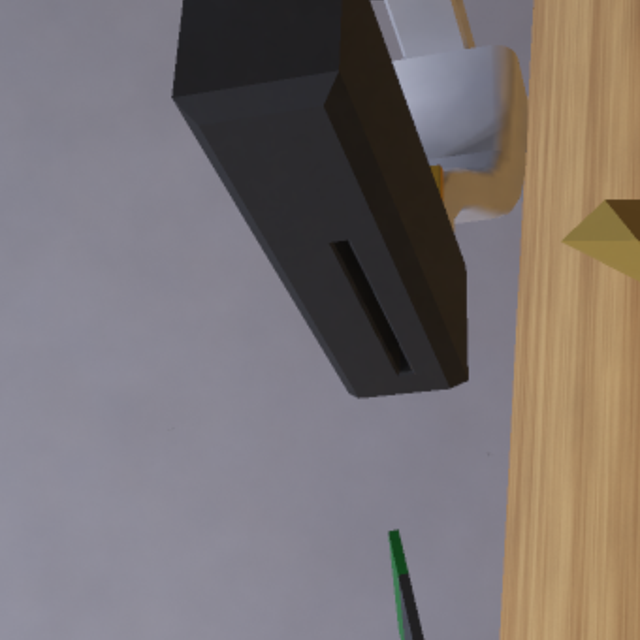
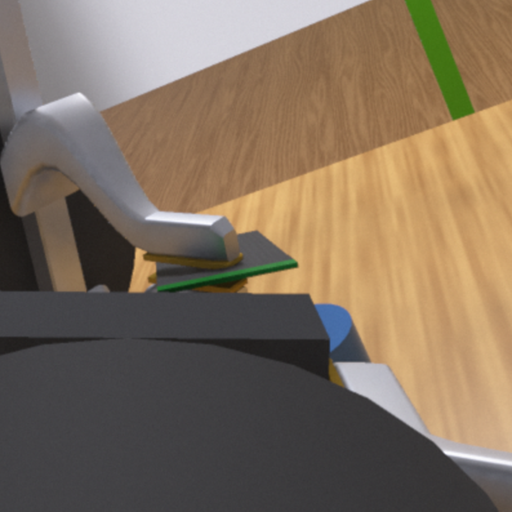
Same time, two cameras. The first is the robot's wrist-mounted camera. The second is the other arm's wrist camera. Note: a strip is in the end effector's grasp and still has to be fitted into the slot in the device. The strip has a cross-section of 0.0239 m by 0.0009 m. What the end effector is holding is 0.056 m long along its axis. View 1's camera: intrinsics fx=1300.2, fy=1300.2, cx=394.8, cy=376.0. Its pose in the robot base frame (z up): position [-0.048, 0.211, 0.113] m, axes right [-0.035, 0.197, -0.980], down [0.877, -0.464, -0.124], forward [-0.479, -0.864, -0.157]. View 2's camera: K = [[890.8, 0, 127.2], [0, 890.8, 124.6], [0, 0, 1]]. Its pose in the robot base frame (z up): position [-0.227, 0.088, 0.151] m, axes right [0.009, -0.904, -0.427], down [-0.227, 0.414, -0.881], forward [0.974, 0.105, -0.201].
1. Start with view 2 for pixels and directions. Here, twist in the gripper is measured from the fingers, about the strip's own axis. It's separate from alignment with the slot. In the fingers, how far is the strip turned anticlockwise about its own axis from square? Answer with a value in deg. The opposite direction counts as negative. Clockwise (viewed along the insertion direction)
0

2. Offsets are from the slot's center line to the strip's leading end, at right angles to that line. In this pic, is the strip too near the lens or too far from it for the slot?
Too far

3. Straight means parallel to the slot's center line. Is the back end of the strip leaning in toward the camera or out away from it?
away

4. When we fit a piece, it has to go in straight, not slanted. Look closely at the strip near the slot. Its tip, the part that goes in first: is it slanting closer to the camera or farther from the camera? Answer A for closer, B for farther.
A

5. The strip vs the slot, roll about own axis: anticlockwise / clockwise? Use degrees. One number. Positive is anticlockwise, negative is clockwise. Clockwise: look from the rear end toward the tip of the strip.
-12
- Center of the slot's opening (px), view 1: (375,314)
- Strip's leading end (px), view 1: (398,583)
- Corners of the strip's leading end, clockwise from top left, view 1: (388,532), (398,529), (407,627), (398,629)
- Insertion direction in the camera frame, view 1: [0.01, -0.88, 0.47]
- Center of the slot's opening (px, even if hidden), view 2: (177,339)
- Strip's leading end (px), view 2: (227,279)
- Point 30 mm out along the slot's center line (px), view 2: (171,263)
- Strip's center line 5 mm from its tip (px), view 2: (225,274)
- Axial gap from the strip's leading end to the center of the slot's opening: 23.4 mm
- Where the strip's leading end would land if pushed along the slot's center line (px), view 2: (242,341)
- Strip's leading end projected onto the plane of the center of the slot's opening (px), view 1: (400,360)
